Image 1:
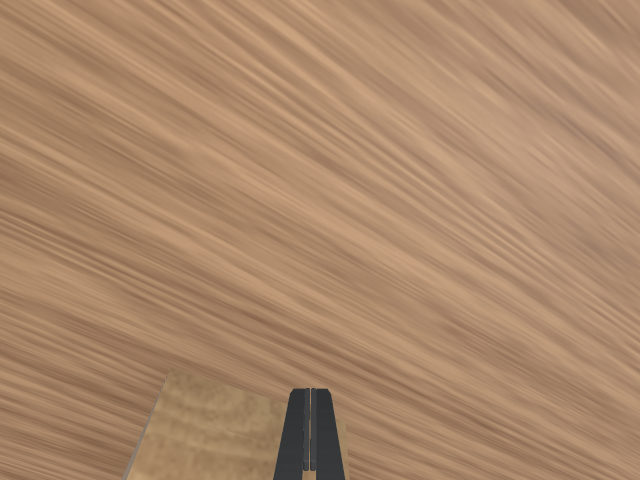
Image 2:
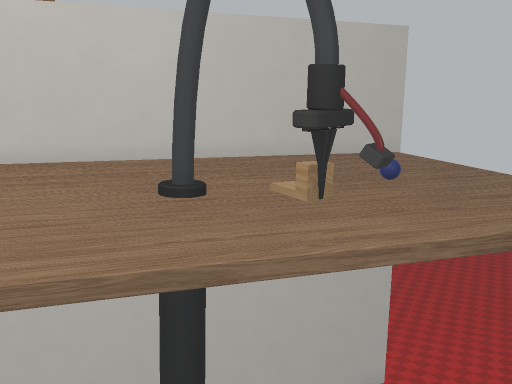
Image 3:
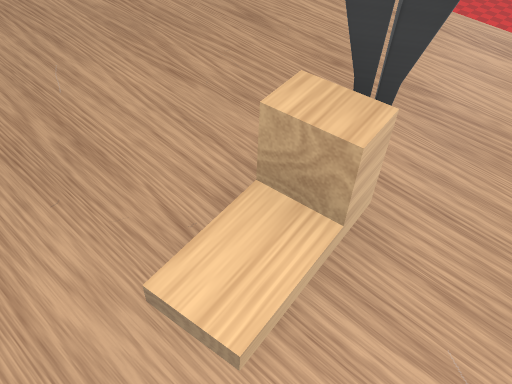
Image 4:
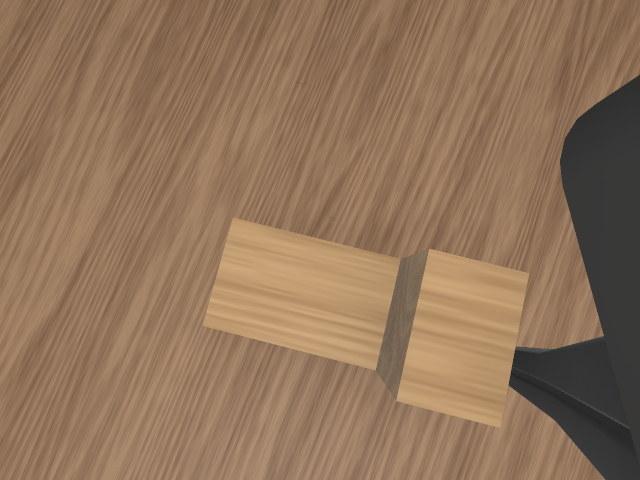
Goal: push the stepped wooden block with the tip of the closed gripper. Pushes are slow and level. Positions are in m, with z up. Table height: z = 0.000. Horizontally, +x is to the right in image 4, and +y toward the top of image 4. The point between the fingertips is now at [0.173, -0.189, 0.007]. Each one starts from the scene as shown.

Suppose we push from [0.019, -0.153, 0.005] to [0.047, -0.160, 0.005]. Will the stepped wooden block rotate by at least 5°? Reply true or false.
false

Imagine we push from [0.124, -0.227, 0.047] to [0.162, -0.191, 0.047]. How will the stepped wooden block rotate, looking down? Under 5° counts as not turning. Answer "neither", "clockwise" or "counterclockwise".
counterclockwise

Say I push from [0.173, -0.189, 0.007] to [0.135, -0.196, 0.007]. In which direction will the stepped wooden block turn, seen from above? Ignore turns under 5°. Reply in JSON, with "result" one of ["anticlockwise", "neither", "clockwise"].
{"result": "clockwise"}

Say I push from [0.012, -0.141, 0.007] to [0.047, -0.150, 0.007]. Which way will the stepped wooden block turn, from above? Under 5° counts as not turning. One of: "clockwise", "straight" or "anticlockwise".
straight

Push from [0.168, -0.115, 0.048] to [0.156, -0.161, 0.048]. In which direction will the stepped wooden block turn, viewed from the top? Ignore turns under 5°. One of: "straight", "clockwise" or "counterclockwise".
clockwise

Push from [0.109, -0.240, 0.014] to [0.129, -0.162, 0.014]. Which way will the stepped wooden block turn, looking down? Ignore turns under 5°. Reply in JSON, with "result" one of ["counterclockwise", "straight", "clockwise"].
{"result": "counterclockwise"}

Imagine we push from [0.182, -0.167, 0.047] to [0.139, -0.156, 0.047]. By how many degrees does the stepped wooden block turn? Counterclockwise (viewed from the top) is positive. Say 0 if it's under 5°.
17

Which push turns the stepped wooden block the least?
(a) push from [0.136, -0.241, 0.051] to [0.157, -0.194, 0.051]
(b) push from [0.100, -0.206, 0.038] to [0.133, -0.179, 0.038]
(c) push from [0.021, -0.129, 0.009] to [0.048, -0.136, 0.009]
(c)
